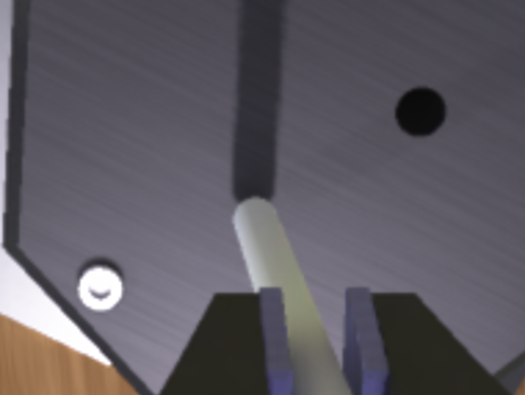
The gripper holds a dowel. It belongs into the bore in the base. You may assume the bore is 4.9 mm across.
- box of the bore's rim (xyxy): [395, 86, 446, 136]
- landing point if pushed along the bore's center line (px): [254, 208]

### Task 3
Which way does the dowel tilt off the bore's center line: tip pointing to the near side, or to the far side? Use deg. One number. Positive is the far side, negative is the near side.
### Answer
2
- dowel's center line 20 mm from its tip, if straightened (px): [264, 287]

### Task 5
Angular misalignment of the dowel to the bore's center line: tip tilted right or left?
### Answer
left

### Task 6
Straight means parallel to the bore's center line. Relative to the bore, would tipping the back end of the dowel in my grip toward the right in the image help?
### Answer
No
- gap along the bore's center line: 0.0037 m

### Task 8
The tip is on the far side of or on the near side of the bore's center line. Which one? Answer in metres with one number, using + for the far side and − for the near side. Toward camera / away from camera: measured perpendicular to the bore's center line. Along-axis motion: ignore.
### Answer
0.0040
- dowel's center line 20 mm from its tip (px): [275, 275]
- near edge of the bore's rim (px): [413, 88]
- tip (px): [255, 219]

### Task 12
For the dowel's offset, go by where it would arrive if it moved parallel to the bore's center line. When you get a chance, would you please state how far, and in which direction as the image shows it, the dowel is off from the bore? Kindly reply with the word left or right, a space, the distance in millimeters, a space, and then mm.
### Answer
left 17.9 mm
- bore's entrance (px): [420, 112]
